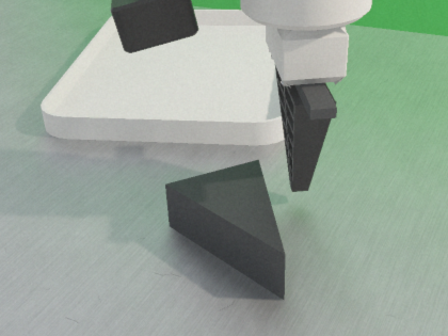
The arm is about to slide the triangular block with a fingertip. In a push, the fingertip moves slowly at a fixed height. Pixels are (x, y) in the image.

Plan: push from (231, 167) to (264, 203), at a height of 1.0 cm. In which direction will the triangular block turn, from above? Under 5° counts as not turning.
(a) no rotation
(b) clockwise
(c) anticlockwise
b
